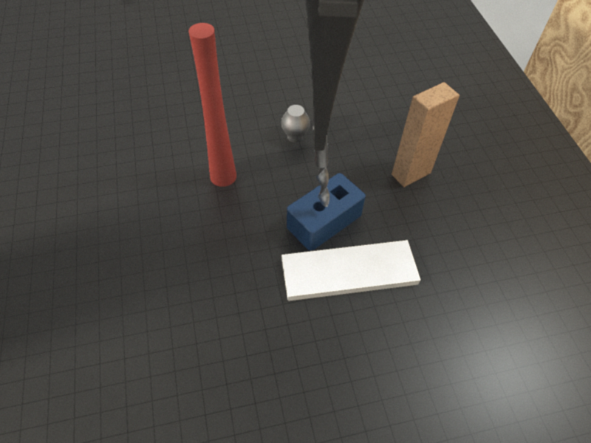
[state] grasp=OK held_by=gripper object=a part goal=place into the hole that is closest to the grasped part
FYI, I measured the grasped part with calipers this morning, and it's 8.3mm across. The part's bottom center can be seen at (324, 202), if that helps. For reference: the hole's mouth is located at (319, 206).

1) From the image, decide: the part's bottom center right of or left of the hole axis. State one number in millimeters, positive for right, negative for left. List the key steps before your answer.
Bottom at (324, 202), hole at (319, 206)
Gap along the axis ≈ 10.5 mm
Pushed straight in, it lands at (323, 211)
Its miss has a component of 4.5 px right
Scale that way ≈ 1.38 px/mm
Offset = 4.5 / 1.38 = 3.3 mm
Final answer: 3.3

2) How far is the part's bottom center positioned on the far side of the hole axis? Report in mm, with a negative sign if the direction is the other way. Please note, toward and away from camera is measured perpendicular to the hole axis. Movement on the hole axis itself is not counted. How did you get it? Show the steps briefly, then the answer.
Bottom at (324, 202), hole at (319, 206)
Gap along the axis ≈ 10.5 mm
Pushed straight in, it lands at (323, 211)
Its miss has a component of 4.9 px towards the camera
Scale that way ≈ 1.11 px/mm
Offset = 4.9 / 1.11 = 4.4 mm
Final answer: -4.4

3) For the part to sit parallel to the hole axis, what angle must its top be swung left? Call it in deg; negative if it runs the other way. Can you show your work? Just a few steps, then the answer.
Bottom at (324, 202)
50 mm back along its center line: (321, 153)
If it were straight, that would be at (329, 155)
The difference has a component of 8.2 px left
At about 1.59 px/mm, that's 8.2 / 1.59 = 5.2 mm
Its top leans asin(5.2 / 50) = 6° that way, so its bottom points right
Final answer: -6

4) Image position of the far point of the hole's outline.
(319, 201)

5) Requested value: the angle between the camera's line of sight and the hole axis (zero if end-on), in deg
37°

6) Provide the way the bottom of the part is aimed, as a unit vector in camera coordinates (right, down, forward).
[0.08, 0.59, 0.80]

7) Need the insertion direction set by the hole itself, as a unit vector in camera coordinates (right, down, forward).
[-0.02, 0.57, 0.82]
